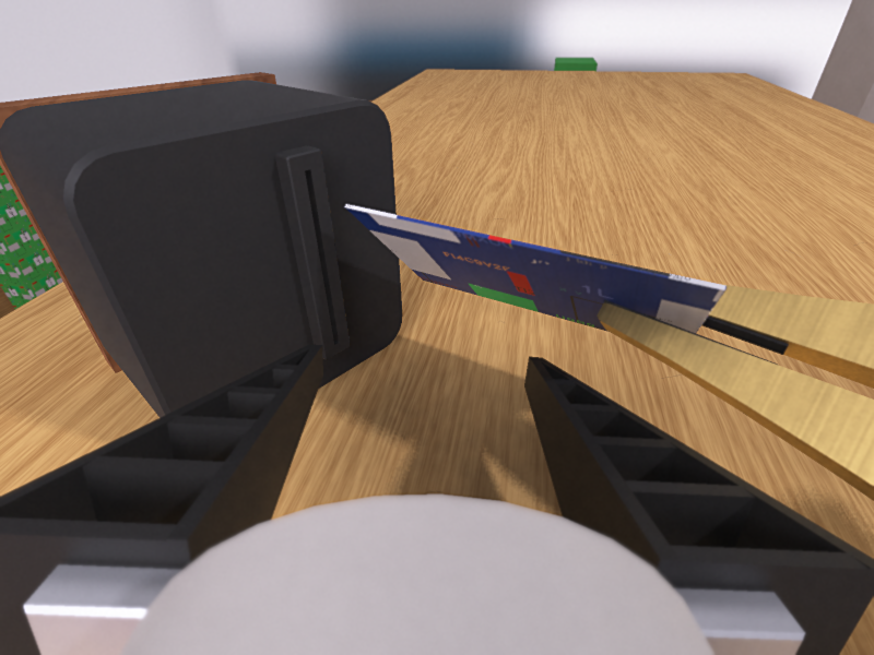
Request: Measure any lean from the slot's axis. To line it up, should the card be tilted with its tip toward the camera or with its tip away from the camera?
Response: Tilt it 10° with its tip away from the camera.

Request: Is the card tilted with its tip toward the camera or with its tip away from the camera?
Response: It's tilted 10° with its tip toward the camera.

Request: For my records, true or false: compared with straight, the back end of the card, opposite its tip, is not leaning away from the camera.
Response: False

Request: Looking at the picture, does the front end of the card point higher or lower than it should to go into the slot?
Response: lower

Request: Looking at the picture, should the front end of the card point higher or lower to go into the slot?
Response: higher

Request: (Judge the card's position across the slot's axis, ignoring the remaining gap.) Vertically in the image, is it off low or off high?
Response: High

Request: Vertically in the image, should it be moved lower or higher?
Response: Lower

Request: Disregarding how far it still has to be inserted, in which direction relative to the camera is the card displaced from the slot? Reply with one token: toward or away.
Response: away

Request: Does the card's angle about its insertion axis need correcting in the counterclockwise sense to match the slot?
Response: No.

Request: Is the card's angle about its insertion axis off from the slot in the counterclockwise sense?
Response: Yes.

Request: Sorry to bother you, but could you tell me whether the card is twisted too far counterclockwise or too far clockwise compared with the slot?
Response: Counterclockwise
